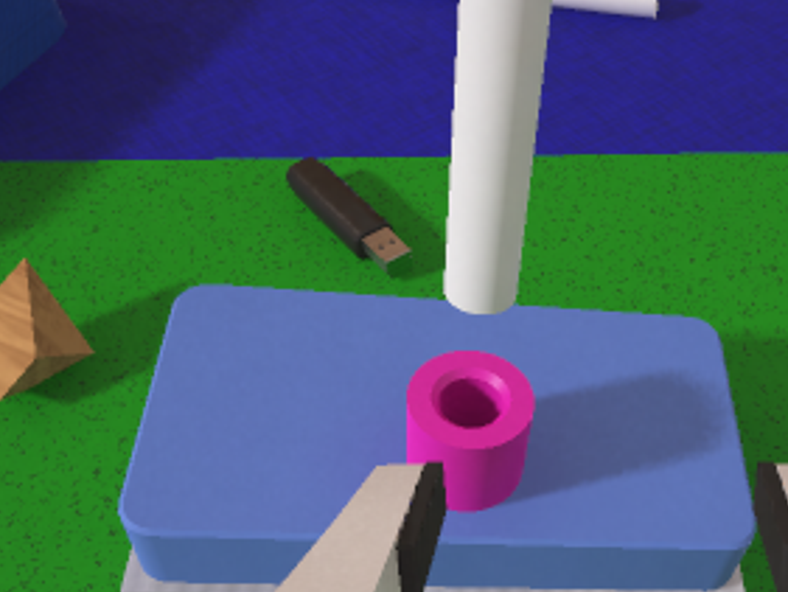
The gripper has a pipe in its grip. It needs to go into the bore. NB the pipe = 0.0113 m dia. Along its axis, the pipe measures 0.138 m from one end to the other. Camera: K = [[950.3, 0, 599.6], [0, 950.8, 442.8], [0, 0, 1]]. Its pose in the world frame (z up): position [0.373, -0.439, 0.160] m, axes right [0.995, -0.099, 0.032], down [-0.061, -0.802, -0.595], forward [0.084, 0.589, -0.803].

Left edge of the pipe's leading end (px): [444, 288]
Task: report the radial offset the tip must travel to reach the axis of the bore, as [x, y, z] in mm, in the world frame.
[0.1, -0.1, 0.0]
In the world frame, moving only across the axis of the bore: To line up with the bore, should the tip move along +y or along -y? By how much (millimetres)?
0 mm
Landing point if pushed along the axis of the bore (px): [470, 397]
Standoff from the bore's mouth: 26 mm
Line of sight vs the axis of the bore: 39.4 deg
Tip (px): [480, 292]
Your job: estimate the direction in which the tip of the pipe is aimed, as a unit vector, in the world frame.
[-0.14, -0.12, -0.98]
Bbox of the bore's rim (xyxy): [438, 373, 503, 423]
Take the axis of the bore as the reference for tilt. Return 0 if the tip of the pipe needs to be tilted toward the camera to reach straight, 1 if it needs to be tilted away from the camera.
1
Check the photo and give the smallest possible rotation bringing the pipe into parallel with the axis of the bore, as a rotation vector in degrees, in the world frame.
[7, 0, -1]
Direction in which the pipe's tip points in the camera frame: [-0.16, 0.69, 0.71]
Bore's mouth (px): [471, 397]
